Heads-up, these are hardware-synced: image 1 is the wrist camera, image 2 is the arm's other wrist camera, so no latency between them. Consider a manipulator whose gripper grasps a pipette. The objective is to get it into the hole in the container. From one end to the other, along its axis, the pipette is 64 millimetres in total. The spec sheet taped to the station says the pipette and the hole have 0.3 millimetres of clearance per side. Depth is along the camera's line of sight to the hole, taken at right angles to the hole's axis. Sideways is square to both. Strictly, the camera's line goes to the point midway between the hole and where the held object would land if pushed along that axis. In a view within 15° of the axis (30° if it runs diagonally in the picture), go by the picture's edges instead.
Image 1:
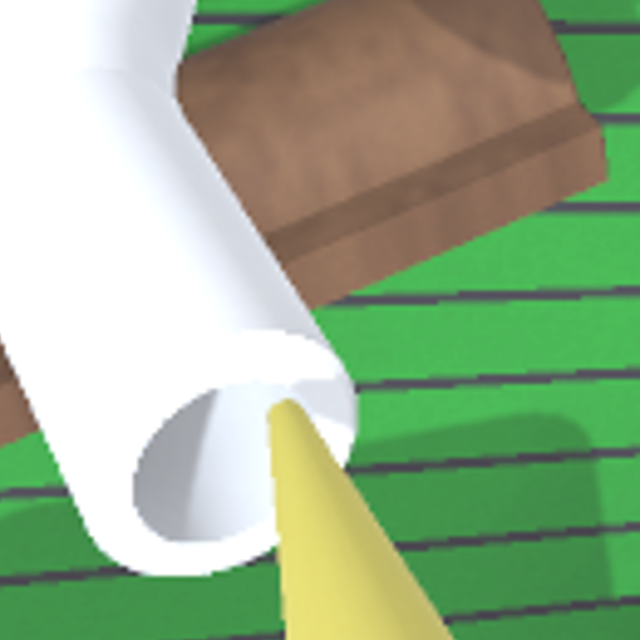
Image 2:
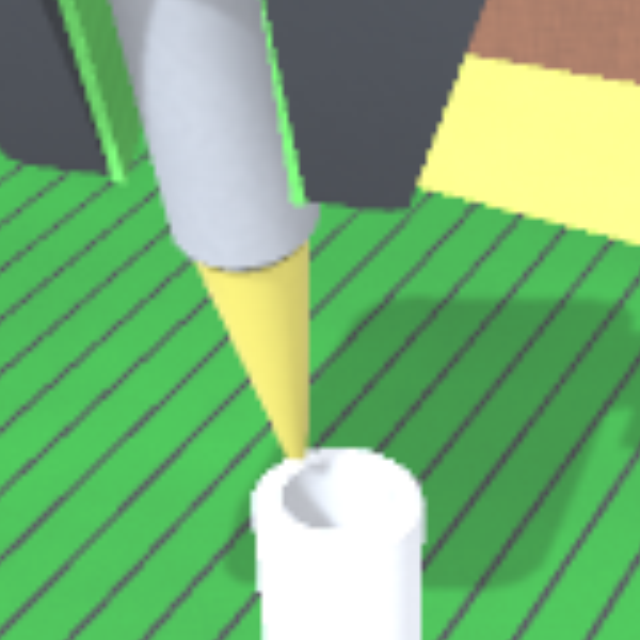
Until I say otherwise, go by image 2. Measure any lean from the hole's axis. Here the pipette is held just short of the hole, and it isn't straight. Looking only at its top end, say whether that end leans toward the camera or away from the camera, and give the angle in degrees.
Toward the camera, 9°
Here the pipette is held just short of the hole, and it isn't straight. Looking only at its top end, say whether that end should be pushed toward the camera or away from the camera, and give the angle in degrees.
Away from the camera, 9°
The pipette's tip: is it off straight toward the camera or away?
Away, by 9°.
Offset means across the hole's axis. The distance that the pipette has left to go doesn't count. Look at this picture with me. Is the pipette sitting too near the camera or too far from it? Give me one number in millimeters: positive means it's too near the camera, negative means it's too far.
-2.4 mm
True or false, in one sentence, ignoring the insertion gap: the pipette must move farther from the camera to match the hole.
False, it must not move farther from the camera.
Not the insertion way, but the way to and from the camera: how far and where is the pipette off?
2.4 mm too far from the camera
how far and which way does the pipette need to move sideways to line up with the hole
2.5 mm right
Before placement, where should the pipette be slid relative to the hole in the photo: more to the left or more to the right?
It should be slid more to the right.
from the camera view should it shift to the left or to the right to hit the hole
to the right
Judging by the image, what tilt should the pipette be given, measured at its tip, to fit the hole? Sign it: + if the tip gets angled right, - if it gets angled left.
-6°
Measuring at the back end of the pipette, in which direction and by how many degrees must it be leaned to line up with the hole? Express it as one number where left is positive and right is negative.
-6°
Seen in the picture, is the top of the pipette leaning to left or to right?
left
